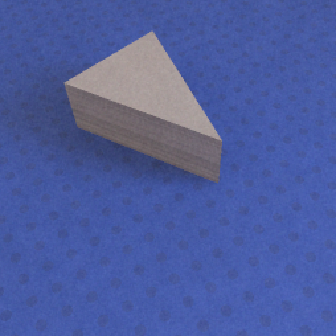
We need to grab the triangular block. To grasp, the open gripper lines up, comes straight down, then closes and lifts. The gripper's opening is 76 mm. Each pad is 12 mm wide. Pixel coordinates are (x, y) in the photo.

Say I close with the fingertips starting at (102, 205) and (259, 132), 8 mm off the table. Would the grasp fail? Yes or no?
No
